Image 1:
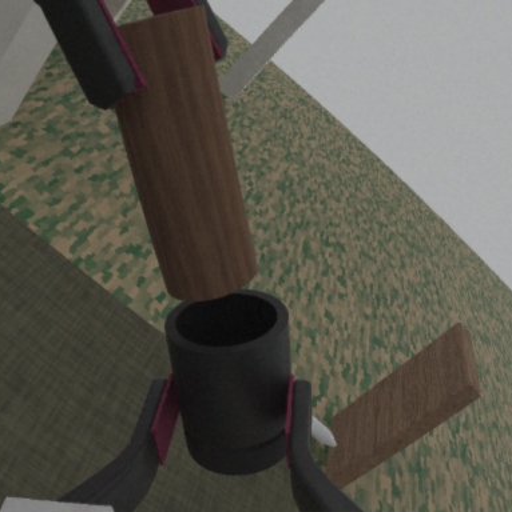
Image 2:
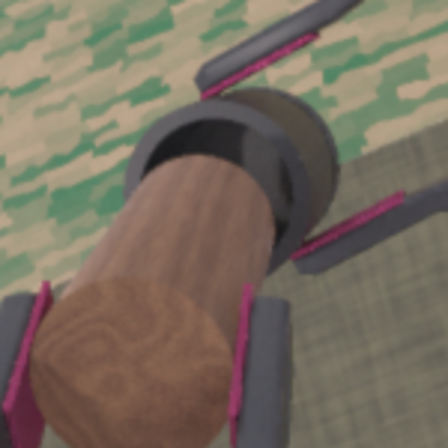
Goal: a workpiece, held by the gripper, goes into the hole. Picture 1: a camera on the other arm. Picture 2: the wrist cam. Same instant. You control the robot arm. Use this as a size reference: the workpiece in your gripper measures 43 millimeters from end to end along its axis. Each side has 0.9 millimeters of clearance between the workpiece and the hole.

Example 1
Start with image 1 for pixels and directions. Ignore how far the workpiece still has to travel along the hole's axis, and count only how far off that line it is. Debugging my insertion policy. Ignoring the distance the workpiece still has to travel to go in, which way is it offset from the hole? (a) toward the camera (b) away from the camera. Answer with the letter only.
b
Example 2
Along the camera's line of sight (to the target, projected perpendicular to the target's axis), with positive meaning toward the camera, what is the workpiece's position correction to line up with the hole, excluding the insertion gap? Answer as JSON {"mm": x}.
{"mm": 1.6}
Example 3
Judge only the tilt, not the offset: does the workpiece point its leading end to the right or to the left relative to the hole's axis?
right
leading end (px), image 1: (211, 276)
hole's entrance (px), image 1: (226, 318)
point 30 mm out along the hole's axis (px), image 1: (210, 144)
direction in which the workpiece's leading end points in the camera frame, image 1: [0.13, 0.81, 0.57]
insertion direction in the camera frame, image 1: [0.00, 0.84, 0.54]
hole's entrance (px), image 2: (215, 196)
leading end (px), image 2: (200, 228)
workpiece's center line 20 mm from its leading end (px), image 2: (173, 286)
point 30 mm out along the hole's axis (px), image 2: (144, 244)
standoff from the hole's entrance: 7.4 mm
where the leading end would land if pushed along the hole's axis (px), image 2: (214, 217)
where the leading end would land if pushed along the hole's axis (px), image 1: (215, 314)
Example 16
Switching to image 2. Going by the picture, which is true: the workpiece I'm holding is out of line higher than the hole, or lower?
lower
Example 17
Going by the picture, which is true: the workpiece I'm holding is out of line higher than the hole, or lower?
lower
